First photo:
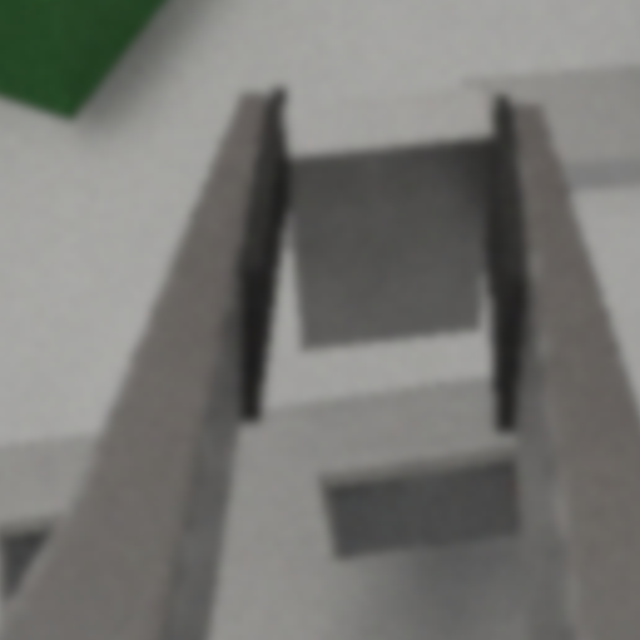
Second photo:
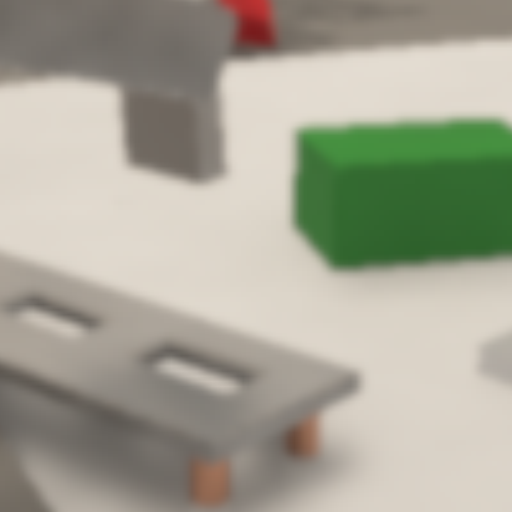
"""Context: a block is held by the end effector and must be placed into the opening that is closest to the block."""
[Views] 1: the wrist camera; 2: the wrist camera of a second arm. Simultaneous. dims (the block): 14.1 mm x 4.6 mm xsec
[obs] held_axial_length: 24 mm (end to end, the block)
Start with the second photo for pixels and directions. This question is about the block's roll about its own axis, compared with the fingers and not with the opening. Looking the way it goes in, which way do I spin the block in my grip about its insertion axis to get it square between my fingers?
Clockwise

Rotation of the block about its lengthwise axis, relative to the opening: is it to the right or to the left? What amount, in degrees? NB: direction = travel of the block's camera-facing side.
Left, 2.7°

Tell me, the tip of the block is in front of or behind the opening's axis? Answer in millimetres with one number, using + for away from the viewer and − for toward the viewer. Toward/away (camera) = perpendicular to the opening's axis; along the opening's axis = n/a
3.2

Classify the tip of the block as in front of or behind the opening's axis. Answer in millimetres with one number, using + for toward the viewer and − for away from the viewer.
-3.2

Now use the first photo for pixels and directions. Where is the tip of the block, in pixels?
[387, 317]

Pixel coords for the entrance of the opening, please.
[429, 501]

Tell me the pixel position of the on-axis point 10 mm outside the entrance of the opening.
[433, 434]

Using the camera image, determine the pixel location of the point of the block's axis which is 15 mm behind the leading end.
[387, 200]

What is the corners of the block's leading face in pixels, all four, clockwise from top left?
[294, 303], [471, 283], [481, 331], [301, 352]

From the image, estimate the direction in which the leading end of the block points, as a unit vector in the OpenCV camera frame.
[0.01, 0.64, 0.77]

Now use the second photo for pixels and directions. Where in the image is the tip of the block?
[175, 170]

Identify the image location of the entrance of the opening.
[196, 363]

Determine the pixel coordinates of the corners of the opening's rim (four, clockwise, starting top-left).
[131, 355], [169, 339], [262, 372], [224, 389]

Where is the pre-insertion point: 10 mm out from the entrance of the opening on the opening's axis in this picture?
[195, 293]

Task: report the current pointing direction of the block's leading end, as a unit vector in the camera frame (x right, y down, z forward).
[0.05, 0.89, 0.46]

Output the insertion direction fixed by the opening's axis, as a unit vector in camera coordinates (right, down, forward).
[-0.02, 0.91, 0.42]

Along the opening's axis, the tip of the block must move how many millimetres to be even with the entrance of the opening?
25.6 mm

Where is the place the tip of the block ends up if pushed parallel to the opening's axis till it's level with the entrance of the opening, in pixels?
[177, 354]

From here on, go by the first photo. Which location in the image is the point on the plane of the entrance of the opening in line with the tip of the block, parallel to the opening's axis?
[384, 502]

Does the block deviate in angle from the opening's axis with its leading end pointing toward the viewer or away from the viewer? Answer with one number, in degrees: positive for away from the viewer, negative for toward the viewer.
4.6

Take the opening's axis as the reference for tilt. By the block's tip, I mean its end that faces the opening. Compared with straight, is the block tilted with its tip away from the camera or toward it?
It's tilted with its tip away from the camera.
